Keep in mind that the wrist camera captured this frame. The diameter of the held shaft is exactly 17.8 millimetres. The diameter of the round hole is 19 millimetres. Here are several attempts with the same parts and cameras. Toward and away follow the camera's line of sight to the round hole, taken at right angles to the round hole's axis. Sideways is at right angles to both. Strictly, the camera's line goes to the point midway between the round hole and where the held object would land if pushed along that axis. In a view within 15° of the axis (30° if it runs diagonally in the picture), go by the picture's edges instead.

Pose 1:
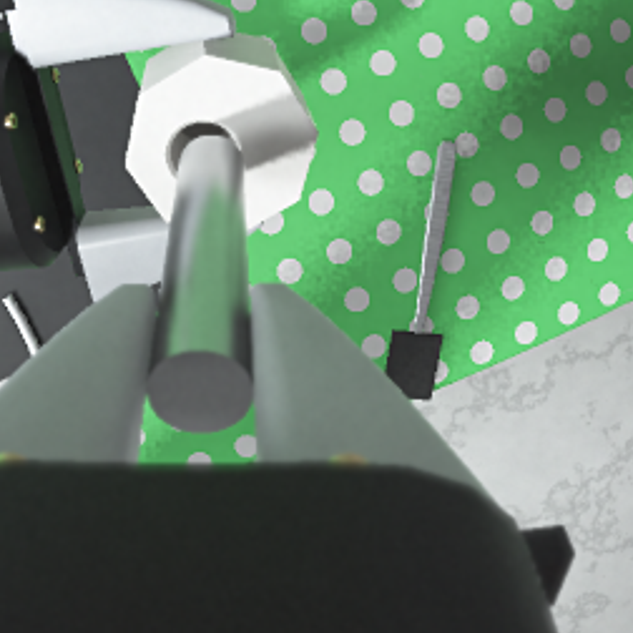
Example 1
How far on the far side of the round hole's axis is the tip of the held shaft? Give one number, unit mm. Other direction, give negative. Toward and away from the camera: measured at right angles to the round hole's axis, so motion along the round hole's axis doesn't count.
-0.5
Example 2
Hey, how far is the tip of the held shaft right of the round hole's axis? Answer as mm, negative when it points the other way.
2.2
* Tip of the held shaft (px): [211, 165]
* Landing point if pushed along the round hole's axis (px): [211, 153]
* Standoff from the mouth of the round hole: 9.3 mm

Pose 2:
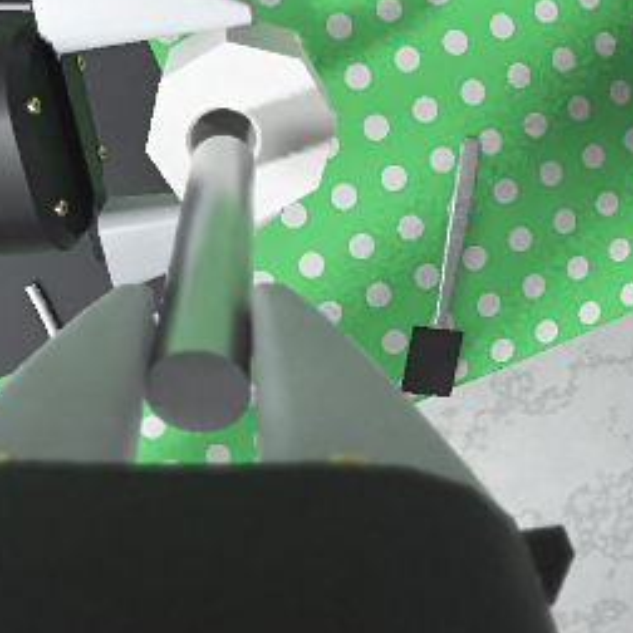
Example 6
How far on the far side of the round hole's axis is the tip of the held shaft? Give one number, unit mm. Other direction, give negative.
2.3
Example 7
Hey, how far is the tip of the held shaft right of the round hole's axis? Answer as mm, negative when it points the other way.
0.1
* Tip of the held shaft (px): [223, 165]
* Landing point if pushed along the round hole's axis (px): [223, 148]
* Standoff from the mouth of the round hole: 13.1 mm

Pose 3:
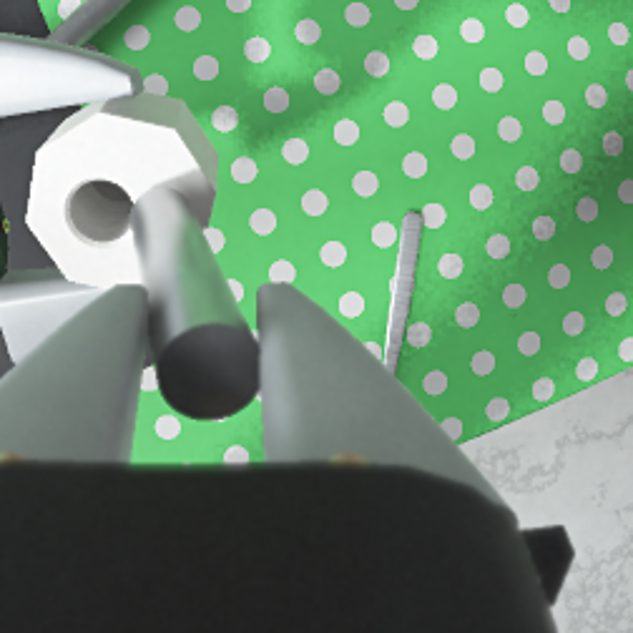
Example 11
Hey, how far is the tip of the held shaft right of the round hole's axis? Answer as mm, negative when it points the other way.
16.4
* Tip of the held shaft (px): [161, 218]
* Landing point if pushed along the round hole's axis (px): [162, 213]
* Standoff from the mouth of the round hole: 3.7 mm

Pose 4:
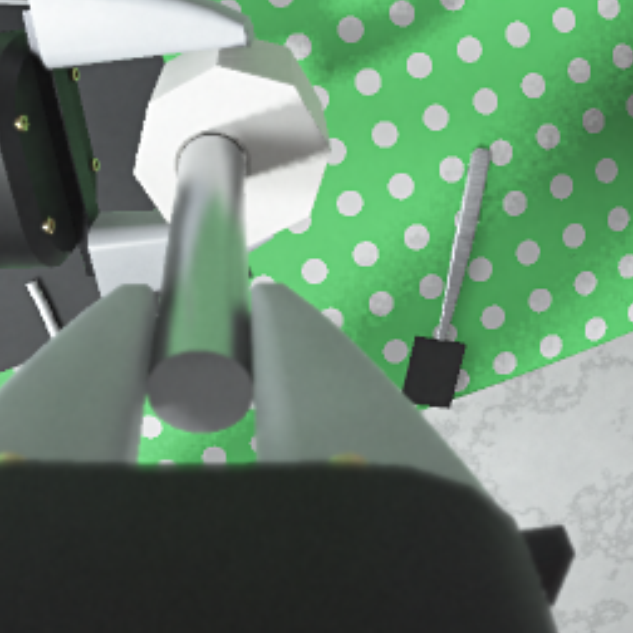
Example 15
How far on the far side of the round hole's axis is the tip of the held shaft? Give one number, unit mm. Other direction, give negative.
-2.2
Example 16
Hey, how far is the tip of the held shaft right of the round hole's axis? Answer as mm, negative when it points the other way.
-0.3
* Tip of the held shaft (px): [211, 165]
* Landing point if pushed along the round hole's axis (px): [212, 158]
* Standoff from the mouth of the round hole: 4.7 mm

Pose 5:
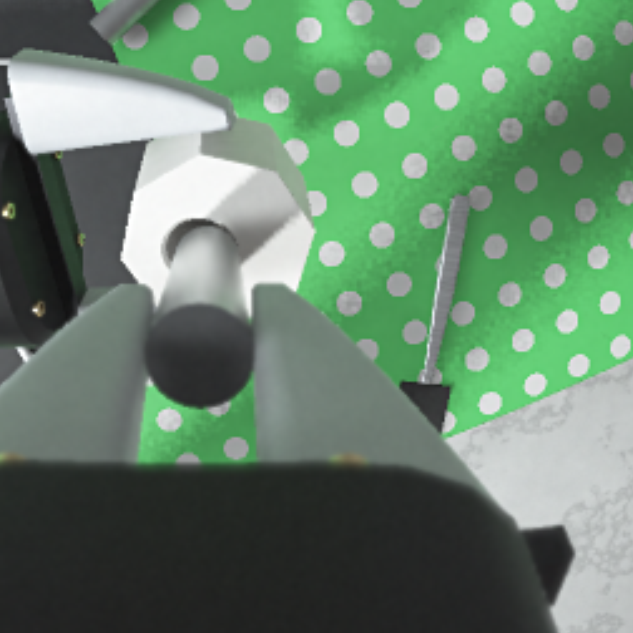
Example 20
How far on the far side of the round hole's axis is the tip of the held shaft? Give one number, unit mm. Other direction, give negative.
0.4
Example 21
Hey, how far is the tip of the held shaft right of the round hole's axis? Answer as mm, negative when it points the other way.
2.4
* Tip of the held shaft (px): [207, 257]
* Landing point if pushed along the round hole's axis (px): [207, 252]
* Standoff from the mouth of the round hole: 3.1 mm

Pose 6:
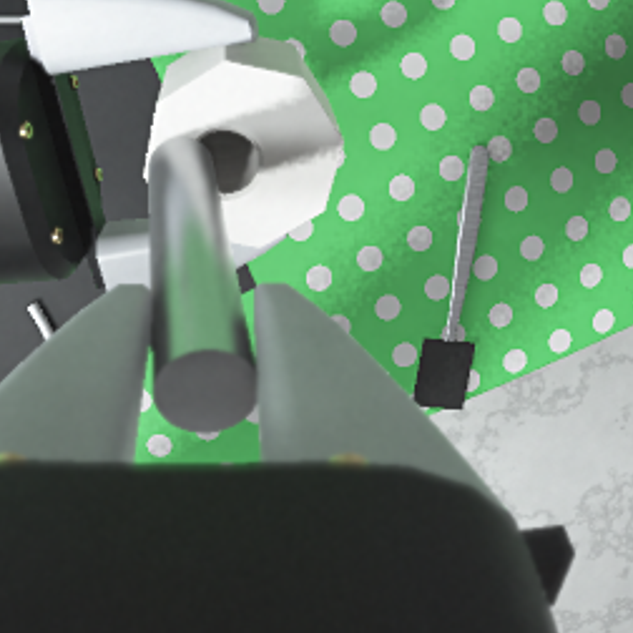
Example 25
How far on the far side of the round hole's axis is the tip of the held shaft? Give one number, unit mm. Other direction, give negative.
1.4
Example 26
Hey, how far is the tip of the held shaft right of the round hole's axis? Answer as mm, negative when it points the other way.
-11.8
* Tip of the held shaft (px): [180, 167]
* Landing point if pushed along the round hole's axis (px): [181, 165]
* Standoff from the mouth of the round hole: 1.0 mm

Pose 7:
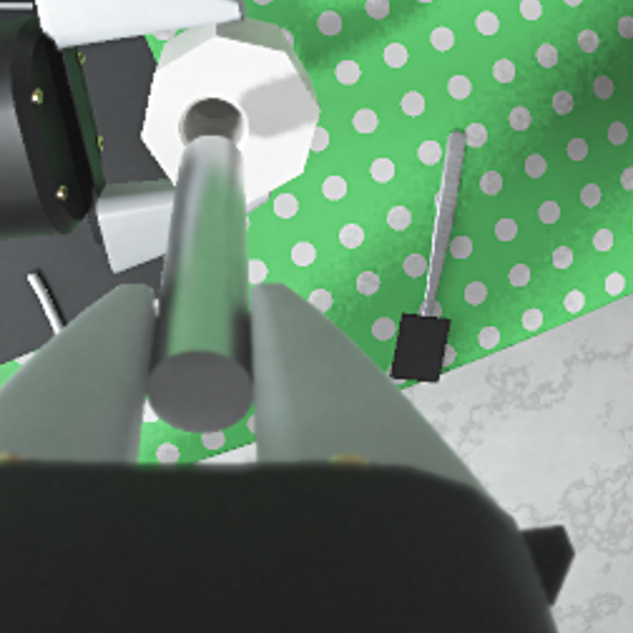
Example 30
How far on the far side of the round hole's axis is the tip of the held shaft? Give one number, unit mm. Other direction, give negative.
0.0
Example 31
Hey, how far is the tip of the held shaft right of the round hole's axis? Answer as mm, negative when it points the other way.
0.0
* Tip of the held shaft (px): [211, 165]
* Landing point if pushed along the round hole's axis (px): [213, 128]
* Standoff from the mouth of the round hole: 29.7 mm
